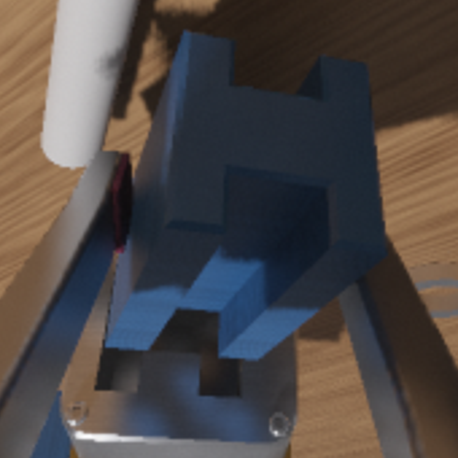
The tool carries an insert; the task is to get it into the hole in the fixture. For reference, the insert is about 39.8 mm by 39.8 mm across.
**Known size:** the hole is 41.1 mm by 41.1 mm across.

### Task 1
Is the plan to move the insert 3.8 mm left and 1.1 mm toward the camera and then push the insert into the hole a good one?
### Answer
Not yet. Tilt the insert's back end 12° left and 7° away from the camera, pivoting on its tip. Then make that move, and slide it straight in.
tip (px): (188, 273)
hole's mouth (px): (176, 316)
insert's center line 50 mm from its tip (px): (233, 204)
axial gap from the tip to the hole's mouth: 27.2 mm
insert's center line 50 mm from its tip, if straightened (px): (187, 181)
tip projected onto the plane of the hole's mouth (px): (188, 311)
